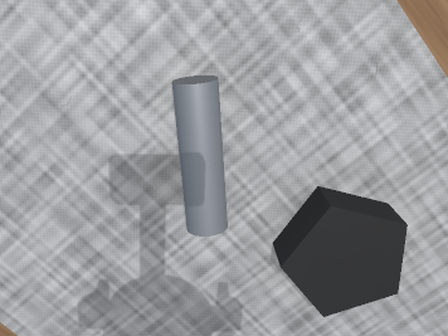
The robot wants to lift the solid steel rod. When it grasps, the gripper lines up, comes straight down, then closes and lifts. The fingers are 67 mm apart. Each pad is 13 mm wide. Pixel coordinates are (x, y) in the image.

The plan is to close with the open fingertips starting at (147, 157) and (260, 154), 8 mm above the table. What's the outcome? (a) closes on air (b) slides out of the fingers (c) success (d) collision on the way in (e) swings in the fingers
c
